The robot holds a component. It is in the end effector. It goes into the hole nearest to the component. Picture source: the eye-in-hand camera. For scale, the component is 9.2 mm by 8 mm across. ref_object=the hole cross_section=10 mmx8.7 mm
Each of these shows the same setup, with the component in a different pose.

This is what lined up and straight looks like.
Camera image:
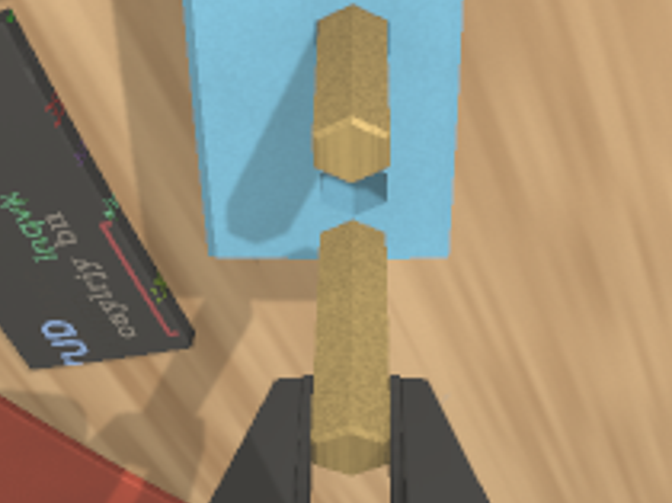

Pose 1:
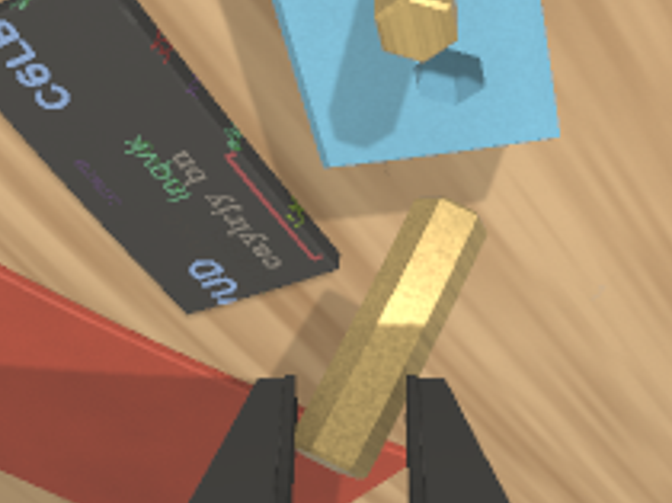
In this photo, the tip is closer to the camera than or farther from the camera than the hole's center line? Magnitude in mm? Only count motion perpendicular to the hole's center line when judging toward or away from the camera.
Farther, 1 mm
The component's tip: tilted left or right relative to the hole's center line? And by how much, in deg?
Right, 25°
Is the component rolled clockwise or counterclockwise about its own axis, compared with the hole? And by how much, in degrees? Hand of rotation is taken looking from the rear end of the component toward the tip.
Counterclockwise, 3°
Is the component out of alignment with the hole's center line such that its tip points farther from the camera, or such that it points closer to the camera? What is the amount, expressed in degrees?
Closer, 23°
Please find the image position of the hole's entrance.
(449, 77)
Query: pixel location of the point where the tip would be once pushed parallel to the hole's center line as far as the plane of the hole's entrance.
(450, 85)

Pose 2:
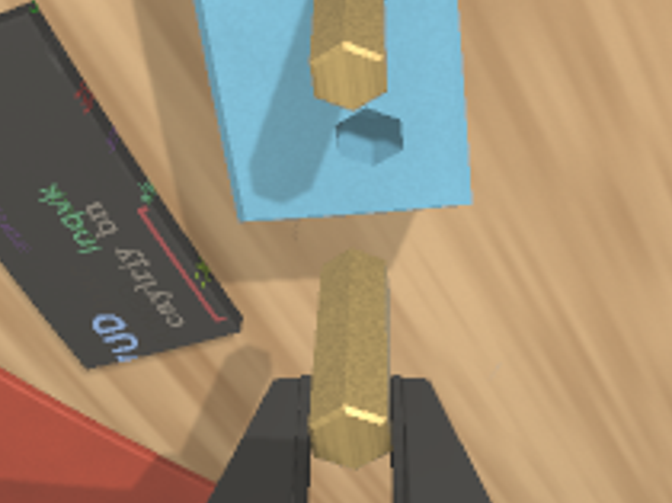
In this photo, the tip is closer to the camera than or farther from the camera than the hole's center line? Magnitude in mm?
Farther, 9 mm
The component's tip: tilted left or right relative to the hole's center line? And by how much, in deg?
Right, 1°
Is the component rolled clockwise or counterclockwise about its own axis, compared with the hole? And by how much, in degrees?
Counterclockwise, 1°
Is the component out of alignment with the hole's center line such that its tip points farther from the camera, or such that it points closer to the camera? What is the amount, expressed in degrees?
Farther, 11°
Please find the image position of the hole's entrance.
(369, 137)
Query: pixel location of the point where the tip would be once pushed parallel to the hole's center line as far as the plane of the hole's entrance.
(356, 189)

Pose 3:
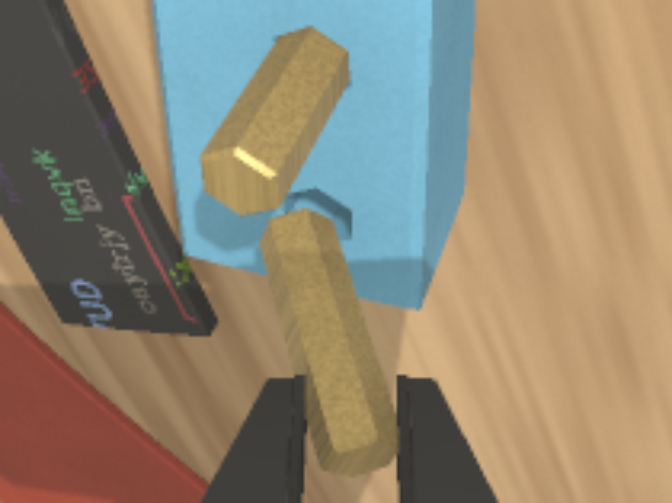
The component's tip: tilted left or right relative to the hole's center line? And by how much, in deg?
Left, 33°
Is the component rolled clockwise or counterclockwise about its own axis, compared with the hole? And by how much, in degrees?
Clockwise, 19°
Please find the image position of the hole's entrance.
(317, 217)
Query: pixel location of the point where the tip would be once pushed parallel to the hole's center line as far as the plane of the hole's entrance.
(303, 212)

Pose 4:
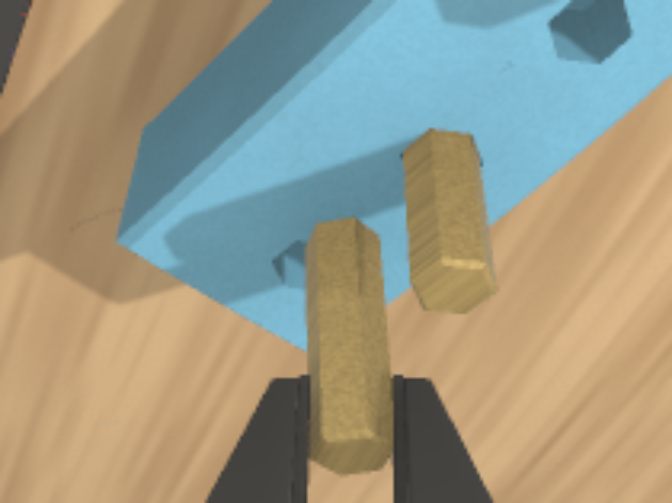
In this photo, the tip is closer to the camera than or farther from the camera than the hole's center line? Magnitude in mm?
Closer, 6 mm
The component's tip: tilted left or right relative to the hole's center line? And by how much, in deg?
Left, 3°
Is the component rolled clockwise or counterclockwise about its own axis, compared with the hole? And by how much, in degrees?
Counterclockwise, 23°
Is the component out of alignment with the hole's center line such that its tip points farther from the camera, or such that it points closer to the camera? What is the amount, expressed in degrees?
Closer, 2°
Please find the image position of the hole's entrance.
(310, 267)
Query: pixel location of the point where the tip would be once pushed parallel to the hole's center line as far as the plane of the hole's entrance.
(342, 236)
